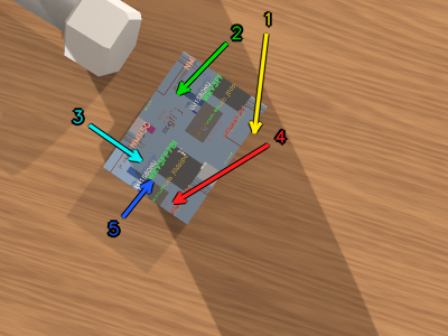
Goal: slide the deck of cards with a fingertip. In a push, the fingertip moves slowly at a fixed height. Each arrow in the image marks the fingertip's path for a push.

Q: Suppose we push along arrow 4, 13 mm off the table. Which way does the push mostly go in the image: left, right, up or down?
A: left

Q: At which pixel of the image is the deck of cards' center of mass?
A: (185, 139)

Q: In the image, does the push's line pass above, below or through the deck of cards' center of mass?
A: Below it

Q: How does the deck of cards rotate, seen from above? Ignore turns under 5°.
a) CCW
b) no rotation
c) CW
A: c
